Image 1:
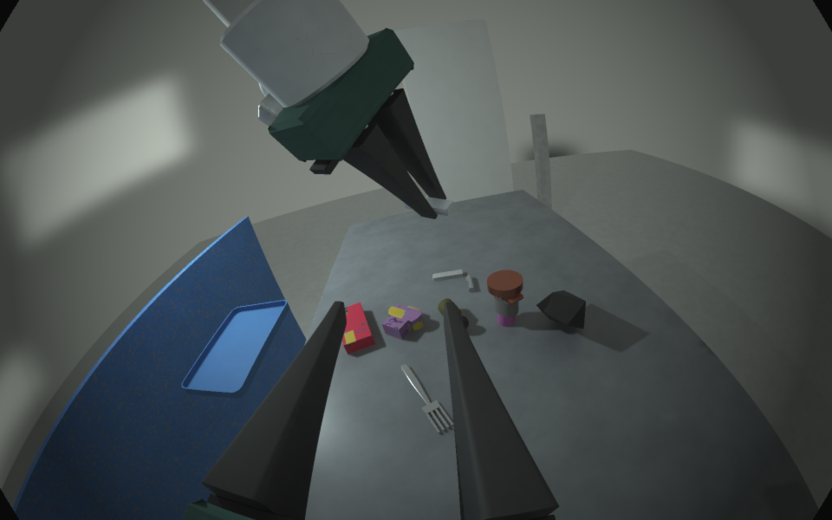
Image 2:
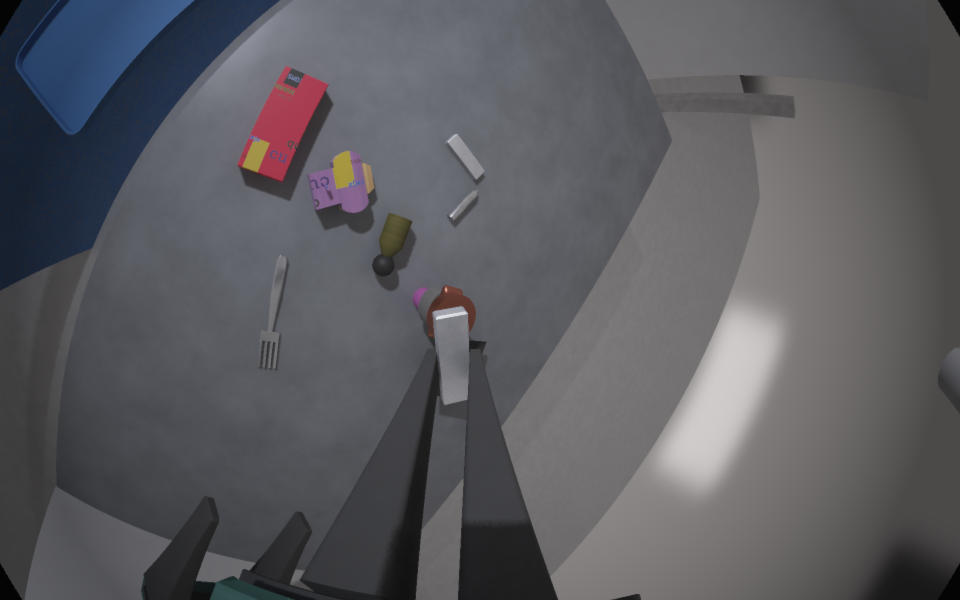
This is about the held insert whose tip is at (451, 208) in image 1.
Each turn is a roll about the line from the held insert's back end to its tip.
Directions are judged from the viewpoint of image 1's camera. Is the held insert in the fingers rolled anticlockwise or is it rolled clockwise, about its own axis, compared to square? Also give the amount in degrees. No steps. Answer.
clockwise, 20 degrees
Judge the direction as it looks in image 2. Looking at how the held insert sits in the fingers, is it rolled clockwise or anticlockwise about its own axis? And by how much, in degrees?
anticlockwise, 20 degrees
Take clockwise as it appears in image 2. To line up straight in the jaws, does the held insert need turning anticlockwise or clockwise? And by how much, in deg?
clockwise, 20 degrees
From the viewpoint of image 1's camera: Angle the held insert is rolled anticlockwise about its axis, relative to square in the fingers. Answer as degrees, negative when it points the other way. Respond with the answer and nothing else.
-20
